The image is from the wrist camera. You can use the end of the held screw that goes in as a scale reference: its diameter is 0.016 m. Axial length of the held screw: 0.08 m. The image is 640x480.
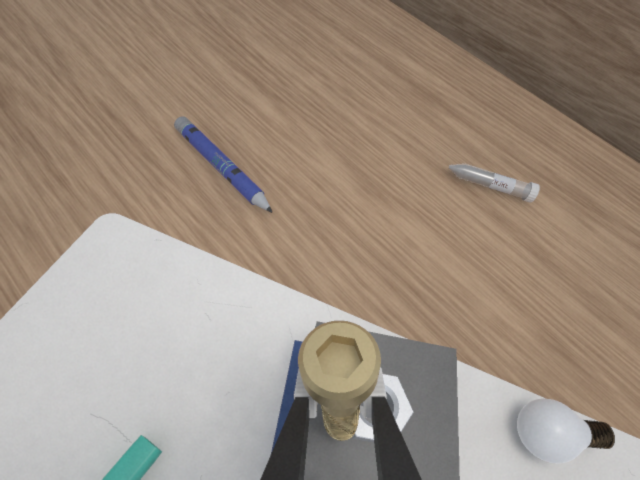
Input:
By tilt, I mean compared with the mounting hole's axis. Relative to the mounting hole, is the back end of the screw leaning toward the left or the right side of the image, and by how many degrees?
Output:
Toward the left side, 9.5 degrees
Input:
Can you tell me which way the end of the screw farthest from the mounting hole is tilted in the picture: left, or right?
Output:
Left
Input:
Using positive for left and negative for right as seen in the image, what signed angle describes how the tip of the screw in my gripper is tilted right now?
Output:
-9.5°
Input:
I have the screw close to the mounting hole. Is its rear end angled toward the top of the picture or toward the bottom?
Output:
Top
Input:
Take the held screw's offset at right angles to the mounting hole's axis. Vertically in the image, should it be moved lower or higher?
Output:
Higher
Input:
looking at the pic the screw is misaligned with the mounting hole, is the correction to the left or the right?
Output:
to the right
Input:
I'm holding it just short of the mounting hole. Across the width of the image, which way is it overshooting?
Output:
To the left.
